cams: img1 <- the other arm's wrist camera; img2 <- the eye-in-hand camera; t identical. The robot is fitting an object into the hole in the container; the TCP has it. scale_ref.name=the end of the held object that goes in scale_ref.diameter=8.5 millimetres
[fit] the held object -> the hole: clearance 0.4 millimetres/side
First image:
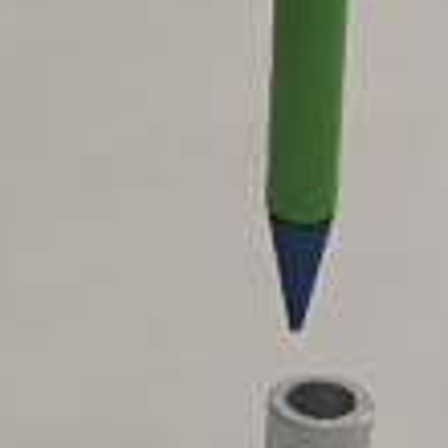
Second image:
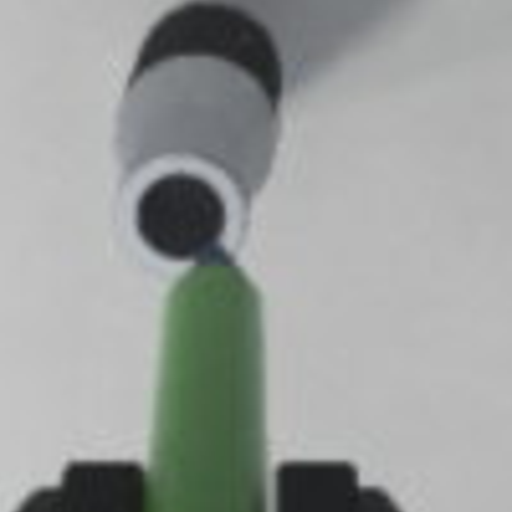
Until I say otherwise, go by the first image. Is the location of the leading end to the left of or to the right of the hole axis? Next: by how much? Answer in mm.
left, 3.9 mm

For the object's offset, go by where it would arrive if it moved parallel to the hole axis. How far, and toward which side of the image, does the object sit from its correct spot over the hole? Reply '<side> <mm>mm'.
left 3.9mm

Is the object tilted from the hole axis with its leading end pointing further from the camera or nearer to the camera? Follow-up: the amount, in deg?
nearer, 1.2 degrees

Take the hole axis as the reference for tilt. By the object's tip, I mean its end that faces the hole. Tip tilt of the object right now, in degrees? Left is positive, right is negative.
-1.7°

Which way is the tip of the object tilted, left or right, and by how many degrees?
Right, 1.7 degrees
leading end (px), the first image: (295, 329)
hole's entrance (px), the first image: (320, 400)
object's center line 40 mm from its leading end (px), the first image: (309, 34)
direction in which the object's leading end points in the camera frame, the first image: [-0.03, 0.89, 0.45]
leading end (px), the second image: (216, 250)
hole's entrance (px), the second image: (180, 216)
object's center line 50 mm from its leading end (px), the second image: (208, 458)
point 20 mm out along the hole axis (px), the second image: (169, 276)
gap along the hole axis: 10.2 mm
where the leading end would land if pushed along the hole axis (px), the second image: (220, 221)
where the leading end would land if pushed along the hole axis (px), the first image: (289, 398)

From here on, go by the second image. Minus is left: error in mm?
4.0 mm
